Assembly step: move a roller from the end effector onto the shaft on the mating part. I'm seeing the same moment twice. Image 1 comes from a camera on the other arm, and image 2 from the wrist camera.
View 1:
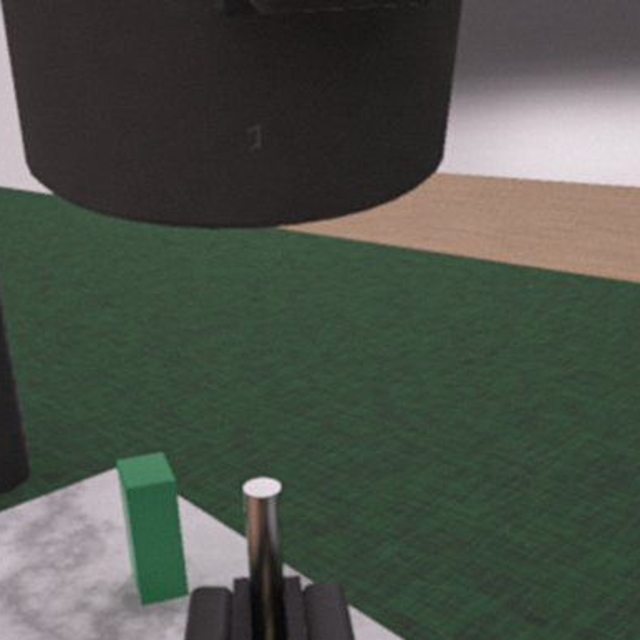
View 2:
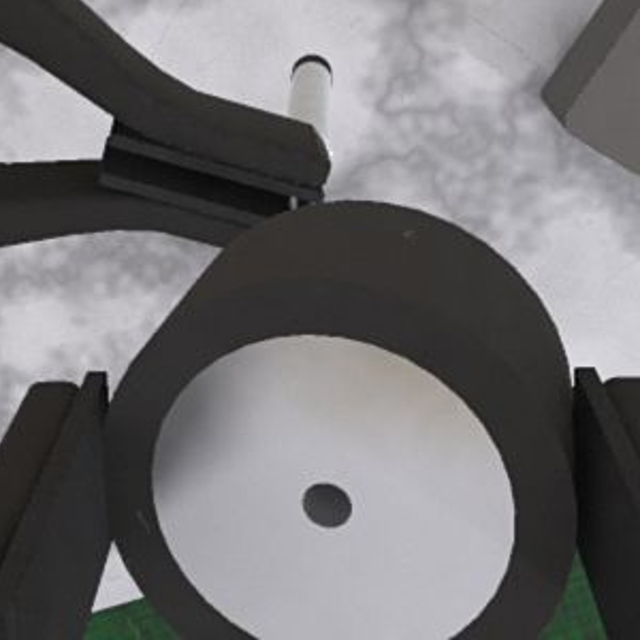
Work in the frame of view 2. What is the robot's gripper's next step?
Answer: Tilt the roller's rear end 11° to the right, pivoting on its leading end. Move the roller 6.7 mm to the left and 1.2 mm toward the viewer. Then slide it straight on.

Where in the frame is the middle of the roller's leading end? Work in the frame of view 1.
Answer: (234, 152)

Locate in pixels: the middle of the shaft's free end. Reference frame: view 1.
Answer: (262, 487)

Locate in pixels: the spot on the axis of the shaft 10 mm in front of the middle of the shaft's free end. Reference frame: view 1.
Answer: (257, 388)

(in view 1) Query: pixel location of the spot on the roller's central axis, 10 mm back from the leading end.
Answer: (232, 30)

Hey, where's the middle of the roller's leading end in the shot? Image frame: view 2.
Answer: (366, 387)

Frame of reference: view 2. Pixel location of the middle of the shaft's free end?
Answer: (300, 247)

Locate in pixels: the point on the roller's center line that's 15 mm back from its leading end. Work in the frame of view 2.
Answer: (335, 480)

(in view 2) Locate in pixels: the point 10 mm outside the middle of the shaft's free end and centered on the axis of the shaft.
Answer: (297, 283)

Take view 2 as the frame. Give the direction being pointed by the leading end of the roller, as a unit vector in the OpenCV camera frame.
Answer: [0.22, -0.25, 0.94]

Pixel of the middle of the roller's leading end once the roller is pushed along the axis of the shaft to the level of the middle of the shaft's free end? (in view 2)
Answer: (358, 257)

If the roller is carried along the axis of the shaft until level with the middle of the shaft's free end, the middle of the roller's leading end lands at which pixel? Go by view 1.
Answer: (250, 455)
